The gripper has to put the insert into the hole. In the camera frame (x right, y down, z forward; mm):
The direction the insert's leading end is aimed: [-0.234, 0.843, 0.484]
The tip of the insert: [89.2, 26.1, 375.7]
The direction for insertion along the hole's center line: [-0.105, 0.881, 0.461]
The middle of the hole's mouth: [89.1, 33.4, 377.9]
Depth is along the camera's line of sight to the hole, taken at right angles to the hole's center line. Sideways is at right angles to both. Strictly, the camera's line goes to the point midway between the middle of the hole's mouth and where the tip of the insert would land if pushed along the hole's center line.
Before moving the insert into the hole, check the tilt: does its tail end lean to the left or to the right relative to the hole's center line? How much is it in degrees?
8 degrees right
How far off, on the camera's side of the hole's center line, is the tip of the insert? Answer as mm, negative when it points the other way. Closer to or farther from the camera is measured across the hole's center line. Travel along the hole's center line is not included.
-1
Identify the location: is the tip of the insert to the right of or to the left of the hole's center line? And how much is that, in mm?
1 mm left
